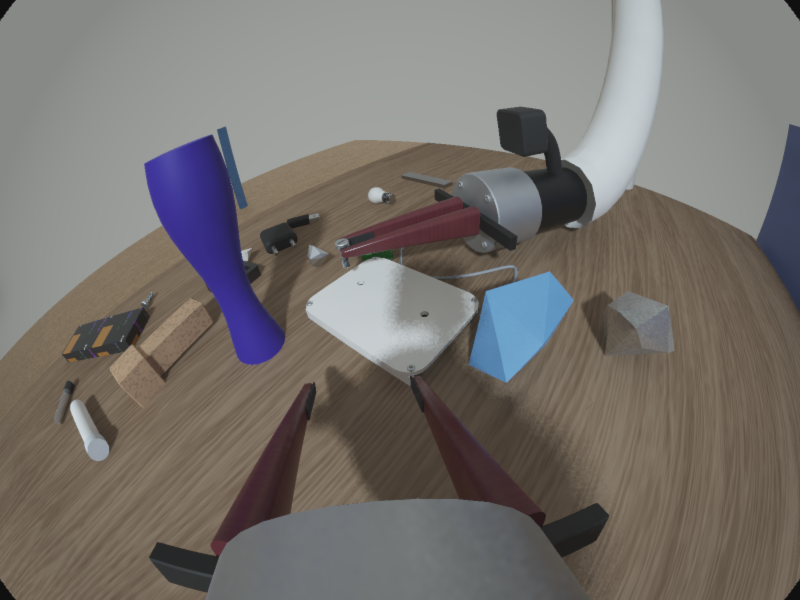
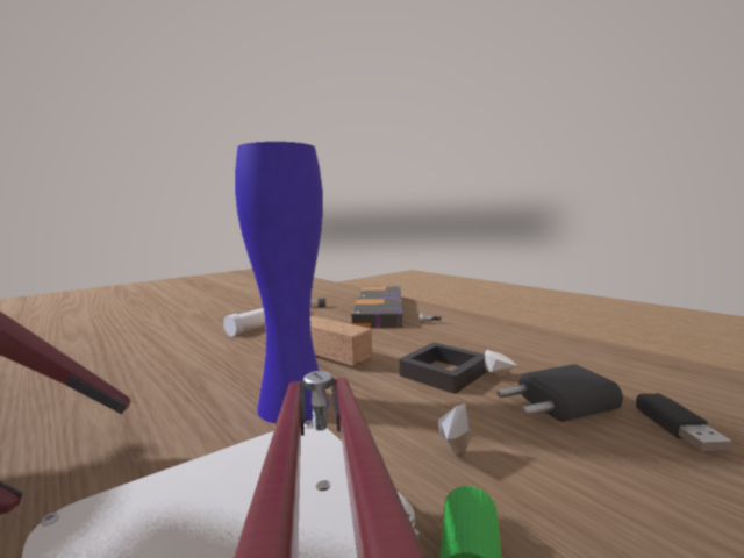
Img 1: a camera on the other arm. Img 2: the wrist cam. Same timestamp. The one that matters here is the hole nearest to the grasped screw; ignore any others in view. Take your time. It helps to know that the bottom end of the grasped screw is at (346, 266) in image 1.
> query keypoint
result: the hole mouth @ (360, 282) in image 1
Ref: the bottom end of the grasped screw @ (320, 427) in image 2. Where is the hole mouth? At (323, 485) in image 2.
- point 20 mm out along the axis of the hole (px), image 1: (356, 259)
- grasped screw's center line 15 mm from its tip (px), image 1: (342, 247)
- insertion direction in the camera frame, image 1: [0.08, 0.76, 0.64]
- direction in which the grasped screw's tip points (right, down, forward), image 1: [0.08, 0.76, 0.64]
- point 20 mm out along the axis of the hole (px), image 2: (320, 431)
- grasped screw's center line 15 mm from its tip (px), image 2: (318, 387)
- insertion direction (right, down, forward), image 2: [0.03, 0.99, 0.16]
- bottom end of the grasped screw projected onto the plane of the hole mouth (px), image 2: (322, 471)
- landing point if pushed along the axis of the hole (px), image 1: (350, 286)
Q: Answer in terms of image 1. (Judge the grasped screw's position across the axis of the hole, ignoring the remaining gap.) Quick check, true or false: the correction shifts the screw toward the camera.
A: False
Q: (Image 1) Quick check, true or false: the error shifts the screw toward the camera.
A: True
